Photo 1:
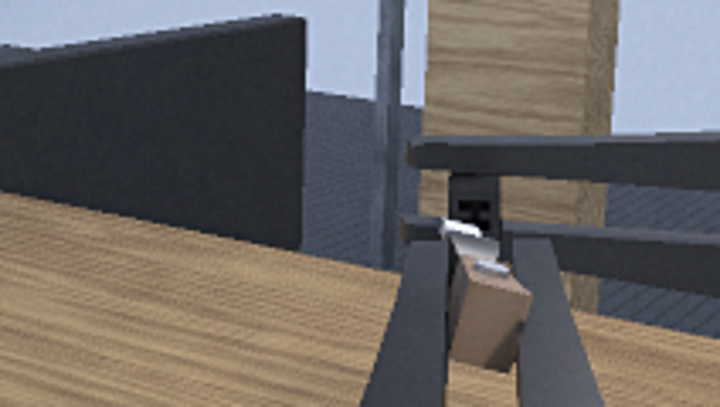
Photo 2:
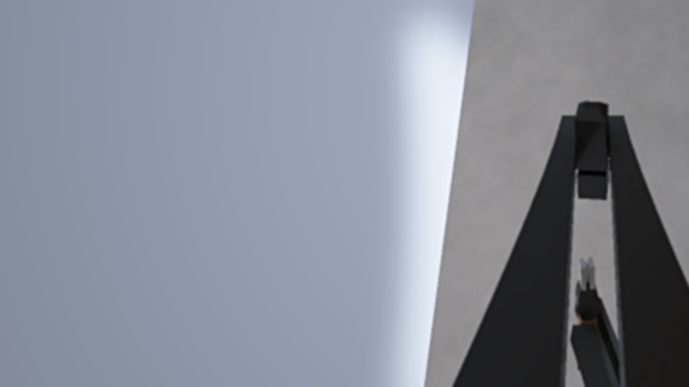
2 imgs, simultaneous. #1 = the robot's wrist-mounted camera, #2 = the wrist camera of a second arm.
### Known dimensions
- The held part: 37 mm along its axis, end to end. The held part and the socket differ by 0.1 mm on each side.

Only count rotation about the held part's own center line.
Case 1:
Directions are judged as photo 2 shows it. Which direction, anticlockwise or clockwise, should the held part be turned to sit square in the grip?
Clockwise

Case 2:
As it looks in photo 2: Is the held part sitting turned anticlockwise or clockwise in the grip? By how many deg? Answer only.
Anticlockwise, 16°

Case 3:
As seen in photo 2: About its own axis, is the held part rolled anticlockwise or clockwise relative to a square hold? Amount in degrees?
Anticlockwise, 16°
